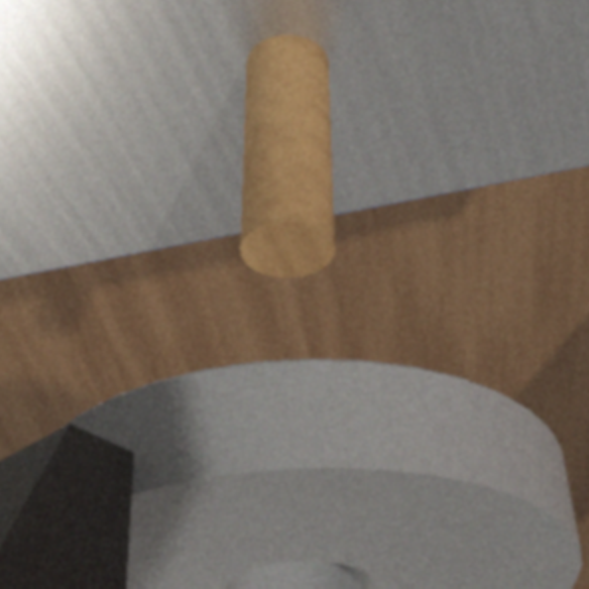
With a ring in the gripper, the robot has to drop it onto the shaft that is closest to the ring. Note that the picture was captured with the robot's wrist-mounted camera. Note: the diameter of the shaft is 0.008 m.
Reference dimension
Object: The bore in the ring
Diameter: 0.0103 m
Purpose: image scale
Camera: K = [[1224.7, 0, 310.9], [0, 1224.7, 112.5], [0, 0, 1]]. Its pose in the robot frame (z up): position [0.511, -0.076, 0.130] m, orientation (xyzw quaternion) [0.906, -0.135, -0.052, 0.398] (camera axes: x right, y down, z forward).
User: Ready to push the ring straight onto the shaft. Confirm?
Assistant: Yes. It's lined up and straight, so guide it straight on.
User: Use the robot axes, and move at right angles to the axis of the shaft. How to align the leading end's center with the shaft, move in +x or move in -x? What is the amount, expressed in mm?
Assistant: -x, 0.7 mm
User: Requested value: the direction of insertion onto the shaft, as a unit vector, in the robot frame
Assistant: [0.00, 0.00, -1.00]
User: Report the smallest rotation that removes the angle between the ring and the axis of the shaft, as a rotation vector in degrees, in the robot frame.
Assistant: [-2, -1, 0]
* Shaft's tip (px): (287, 250)
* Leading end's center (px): (296, 490)
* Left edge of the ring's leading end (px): (29, 500)
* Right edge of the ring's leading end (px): (558, 479)
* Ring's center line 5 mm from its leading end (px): (298, 559)
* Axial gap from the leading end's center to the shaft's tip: 21.6 mm
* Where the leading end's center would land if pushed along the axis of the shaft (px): (294, 246)
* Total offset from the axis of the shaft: 0.8 mm
